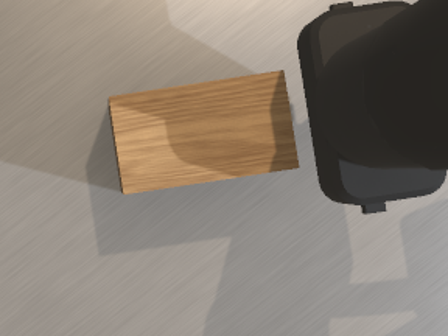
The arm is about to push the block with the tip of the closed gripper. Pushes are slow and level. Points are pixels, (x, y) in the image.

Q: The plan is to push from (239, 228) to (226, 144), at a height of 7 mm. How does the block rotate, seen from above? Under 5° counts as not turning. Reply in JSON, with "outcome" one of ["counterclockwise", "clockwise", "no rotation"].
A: {"outcome": "counterclockwise"}
